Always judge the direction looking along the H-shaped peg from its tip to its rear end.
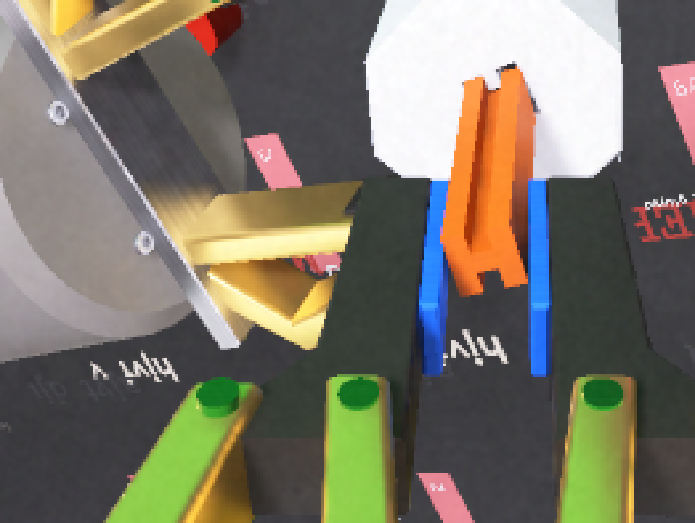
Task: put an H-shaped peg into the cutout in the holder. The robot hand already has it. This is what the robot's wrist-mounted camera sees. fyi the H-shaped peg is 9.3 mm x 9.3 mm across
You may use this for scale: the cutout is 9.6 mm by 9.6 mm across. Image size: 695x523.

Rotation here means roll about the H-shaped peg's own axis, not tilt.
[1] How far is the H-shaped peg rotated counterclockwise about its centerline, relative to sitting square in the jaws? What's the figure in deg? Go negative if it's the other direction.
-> -15
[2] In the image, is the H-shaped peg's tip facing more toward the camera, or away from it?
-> away
